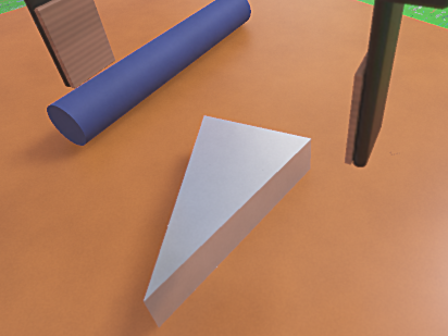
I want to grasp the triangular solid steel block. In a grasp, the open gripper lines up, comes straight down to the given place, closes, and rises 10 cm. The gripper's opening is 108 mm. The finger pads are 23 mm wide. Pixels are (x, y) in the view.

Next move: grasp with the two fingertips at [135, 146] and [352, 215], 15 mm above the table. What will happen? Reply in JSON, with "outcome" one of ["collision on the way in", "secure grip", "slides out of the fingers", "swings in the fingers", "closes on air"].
{"outcome": "secure grip"}
